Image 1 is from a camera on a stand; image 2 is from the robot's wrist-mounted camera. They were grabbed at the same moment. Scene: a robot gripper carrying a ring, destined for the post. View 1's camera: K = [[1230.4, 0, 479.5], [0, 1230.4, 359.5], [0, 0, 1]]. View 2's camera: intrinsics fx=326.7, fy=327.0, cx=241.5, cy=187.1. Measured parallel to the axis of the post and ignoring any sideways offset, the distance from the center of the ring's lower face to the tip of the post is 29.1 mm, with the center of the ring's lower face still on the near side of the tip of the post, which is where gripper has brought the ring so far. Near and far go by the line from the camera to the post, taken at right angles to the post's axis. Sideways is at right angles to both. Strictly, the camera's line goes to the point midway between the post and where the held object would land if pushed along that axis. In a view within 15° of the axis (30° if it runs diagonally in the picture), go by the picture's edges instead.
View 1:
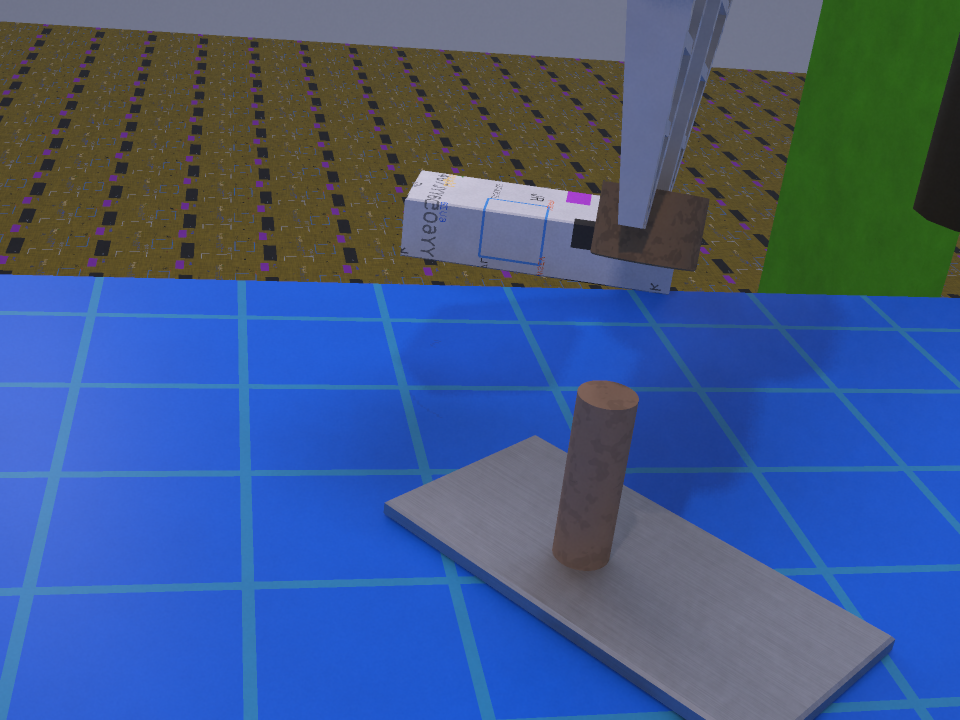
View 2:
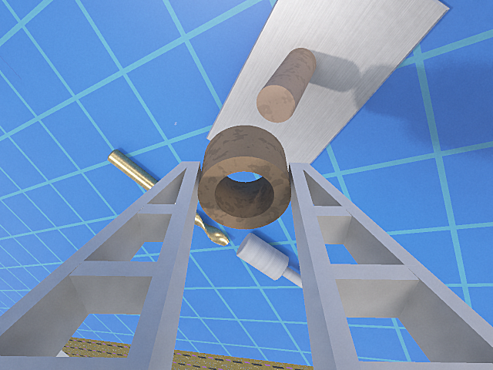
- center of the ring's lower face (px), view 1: (642, 262)
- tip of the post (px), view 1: (608, 394)
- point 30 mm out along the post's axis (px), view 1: (632, 255)
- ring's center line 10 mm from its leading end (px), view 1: (652, 209)
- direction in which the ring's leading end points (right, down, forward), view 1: [-0.16, 0.98, 0.14]
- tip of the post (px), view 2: (275, 104)
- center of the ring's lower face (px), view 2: (244, 161)
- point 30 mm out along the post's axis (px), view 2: (243, 155)
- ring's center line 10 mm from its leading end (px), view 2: (244, 185)
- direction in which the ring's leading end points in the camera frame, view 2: [0.01, -0.61, 0.79]
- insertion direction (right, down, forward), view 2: [0.33, -0.60, 0.73]
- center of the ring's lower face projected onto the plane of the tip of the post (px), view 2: (275, 111)
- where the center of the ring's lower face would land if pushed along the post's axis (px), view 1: (618, 397)
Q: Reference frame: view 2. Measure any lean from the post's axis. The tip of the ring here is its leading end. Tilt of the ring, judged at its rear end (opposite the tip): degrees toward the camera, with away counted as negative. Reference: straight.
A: 10°
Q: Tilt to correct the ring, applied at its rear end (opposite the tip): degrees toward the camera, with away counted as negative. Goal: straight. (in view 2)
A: -10°
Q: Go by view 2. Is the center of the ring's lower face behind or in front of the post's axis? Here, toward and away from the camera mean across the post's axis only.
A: behind
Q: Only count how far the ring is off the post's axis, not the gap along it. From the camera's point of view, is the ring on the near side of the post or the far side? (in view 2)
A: The far side.
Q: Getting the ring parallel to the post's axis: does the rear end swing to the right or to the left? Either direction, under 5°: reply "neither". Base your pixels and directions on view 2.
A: left
